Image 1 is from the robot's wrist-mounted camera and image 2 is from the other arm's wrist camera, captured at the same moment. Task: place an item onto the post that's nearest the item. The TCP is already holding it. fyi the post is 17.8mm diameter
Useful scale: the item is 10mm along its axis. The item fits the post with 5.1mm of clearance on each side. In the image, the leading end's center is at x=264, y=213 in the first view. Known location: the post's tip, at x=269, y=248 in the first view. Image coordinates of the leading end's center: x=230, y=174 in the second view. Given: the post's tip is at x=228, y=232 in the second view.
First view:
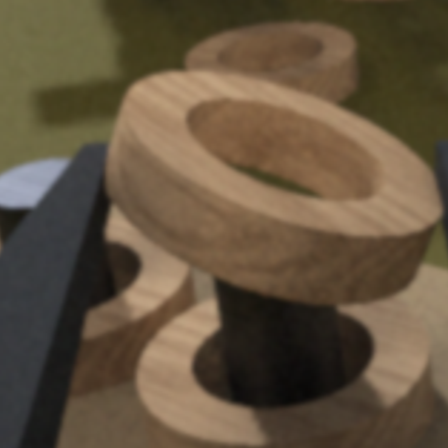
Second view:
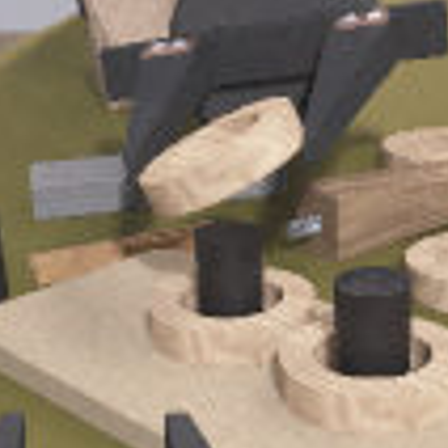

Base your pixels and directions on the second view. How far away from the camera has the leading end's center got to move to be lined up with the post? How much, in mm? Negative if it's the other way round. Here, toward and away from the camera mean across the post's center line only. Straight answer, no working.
-12.0

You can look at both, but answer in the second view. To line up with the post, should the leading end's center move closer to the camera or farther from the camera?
Closer

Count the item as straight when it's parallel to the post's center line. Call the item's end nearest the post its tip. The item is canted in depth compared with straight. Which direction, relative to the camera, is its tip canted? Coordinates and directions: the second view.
Toward the camera

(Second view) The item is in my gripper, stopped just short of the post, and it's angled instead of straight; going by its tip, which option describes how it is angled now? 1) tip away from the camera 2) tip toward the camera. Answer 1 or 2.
2

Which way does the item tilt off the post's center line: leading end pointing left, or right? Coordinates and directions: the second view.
Right

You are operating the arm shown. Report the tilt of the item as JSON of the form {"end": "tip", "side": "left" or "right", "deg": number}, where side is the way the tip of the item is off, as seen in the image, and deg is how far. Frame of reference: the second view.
{"end": "tip", "side": "right", "deg": 24.3}

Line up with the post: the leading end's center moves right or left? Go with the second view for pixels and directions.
Left

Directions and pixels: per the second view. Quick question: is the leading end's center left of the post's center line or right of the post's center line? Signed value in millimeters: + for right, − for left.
1.3
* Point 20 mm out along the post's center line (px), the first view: x=253, y=123
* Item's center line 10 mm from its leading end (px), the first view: x=287, y=148
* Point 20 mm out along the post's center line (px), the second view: x=224, y=157
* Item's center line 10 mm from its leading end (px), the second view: x=212, y=140
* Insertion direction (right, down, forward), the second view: [0.06, 0.88, 0.47]
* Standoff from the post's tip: 11.8 mm
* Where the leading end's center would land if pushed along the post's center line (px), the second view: x=232, y=217
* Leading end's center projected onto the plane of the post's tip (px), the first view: x=274, y=289
